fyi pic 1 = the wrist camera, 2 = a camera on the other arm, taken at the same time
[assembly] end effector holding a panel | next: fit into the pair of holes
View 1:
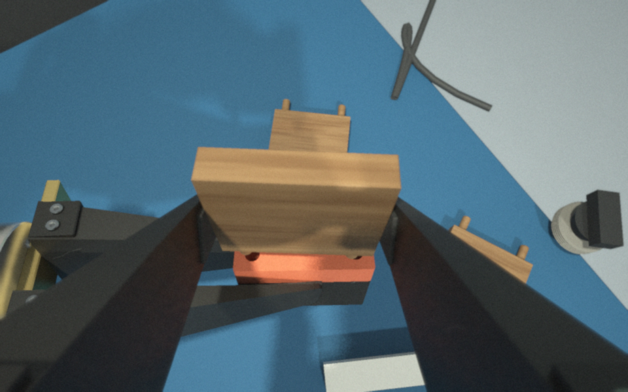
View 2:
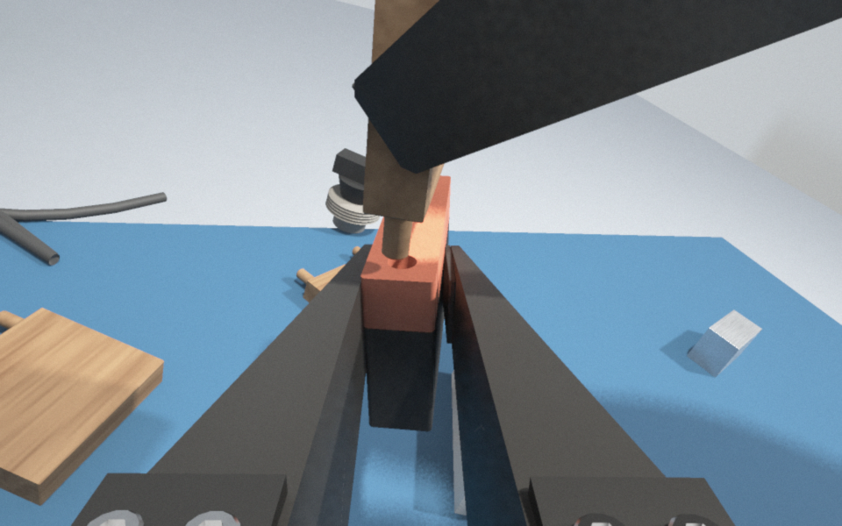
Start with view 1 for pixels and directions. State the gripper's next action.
Tilt the panel's rear end 6° farther from the camera, pivoting on its leading end. Roll it 3° counterclockwise, as seen from its rear end. Shift the panel 2.5 mm right. Then slide it straight in.

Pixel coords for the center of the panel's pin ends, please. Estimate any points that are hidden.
[298, 251]

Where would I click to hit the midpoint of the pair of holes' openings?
[304, 253]

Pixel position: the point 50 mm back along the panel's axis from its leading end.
[297, 196]

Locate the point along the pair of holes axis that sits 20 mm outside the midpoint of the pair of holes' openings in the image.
[304, 231]

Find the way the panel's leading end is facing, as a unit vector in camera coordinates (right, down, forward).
[-0.03, 0.49, 0.87]

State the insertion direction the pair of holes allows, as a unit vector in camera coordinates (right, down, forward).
[-0.02, 0.57, 0.82]

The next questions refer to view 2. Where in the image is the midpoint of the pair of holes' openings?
[413, 217]

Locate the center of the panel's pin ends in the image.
[413, 211]

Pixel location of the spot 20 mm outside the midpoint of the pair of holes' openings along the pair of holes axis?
[413, 142]

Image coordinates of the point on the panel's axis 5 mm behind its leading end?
[415, 192]

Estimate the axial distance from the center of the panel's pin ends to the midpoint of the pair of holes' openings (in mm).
3.0 mm

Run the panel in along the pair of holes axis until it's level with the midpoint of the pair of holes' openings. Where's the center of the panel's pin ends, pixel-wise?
[413, 221]

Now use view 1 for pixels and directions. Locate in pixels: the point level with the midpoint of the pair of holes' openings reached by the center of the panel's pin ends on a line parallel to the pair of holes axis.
[298, 254]
